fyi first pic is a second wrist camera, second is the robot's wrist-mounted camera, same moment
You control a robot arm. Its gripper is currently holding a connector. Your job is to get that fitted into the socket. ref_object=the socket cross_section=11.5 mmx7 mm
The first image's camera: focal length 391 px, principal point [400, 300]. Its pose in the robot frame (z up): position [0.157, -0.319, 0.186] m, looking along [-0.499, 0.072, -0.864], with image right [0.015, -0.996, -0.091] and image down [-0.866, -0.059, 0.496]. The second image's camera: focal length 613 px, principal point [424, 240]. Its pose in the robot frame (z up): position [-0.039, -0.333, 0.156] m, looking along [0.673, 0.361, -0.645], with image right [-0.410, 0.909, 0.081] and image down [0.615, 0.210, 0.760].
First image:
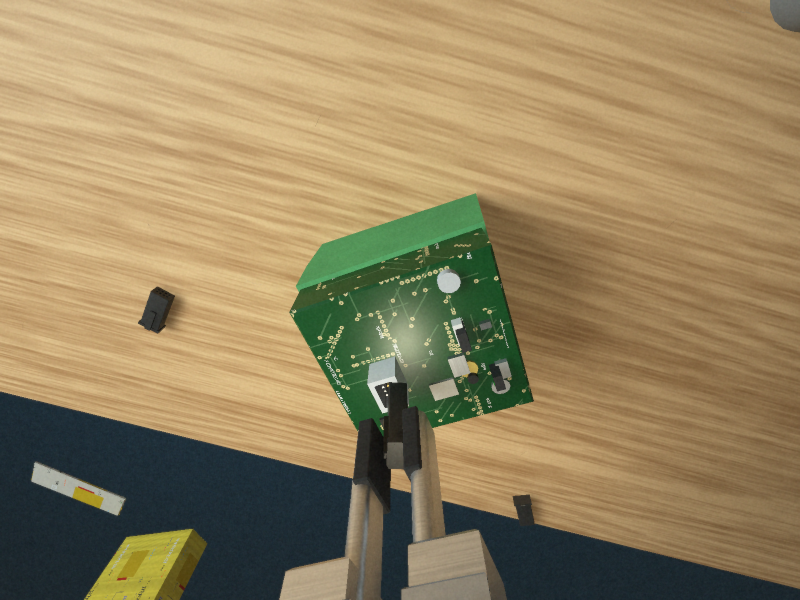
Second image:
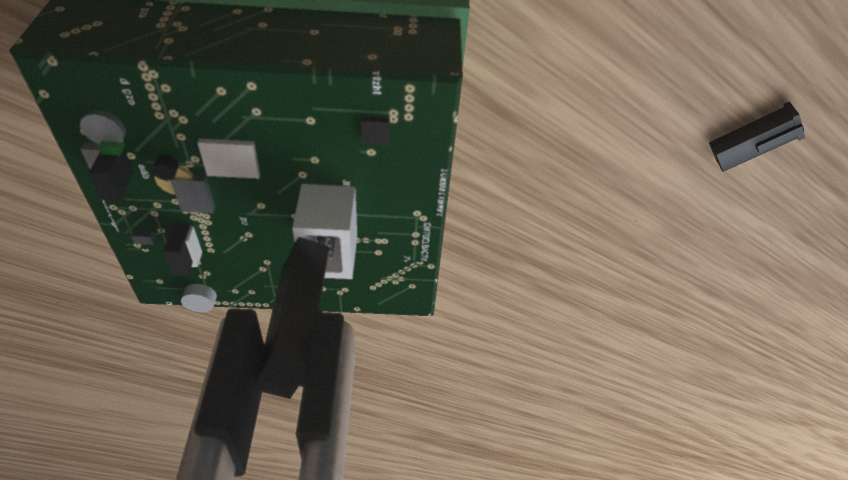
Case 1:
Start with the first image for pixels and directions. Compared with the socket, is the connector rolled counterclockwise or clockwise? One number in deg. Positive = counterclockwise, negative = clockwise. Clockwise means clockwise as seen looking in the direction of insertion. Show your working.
Across its tip, its midline runs from [388, 392] to [405, 393]
Matched to the socket, that would run from [388, 395] to [405, 390]
So it's rolled about 23° clockwise
Final answer: -23
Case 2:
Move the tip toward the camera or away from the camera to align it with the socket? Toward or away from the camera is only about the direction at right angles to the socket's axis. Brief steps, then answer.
The first image: tip at [397, 393], socket at [388, 395]
The second image: tip at [305, 257], socket at [323, 254]
Let g be the gap along the axis, d the offset away from the first image's camera, and s the offset to the right in the first image
s ≈ 3.2 mm
In the first image it looks -0.8 mm out along the axis: 0.66 g + 0.75 d - 0.01 s = -0.8
In the second image it looks 1.1 mm out along the axis: 0.78 g - 0.61 d - 0.13 s = 1.1
Solving: g = 0.7 mm, d = -1.6 mm
Final answer: Away
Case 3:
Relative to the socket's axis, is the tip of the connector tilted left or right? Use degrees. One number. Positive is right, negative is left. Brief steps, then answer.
Tip at [397, 393]
20 mm back along its center line: [397, 437]
If it were straight, that would be at [396, 435]
The difference has a component of 1.4 px right
At about 3.09 px/mm, that's 1.4 / 3.09 = 0.5 mm
Its back end leans asin(0.5 / 20) = 1° that way, so its tip points left
Final answer: -1
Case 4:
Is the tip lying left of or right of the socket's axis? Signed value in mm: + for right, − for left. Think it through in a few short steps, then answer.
Tip at [397, 393], socket at [388, 395]
Gap along the axis ≈ 0.6 mm
Pushed straight in, it lands at [397, 392]
Its miss has a component of 8.6 px right
Scale that way ≈ 2.7 px/mm
Offset = 8.6 / 2.7 = 3.2 mm
Final answer: 3.2
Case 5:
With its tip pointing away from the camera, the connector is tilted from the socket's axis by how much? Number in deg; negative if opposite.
-3
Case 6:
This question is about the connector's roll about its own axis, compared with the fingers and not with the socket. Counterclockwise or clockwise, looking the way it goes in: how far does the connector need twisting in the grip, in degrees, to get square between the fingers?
counterclockwise, 23 degrees
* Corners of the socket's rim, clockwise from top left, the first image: [373, 386], [391, 381], [402, 403], [385, 408]
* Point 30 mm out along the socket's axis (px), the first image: [385, 462]
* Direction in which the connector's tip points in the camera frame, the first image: [-0.02, -0.51, 0.86]
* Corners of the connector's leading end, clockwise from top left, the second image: [298, 235], [330, 245], [311, 278], [281, 268]
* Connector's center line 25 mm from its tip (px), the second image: [283, 366]
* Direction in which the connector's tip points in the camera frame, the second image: [0.01, -0.72, 0.69]
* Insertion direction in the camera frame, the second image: [0.02, -0.76, 0.65]
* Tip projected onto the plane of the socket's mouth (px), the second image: [305, 254]
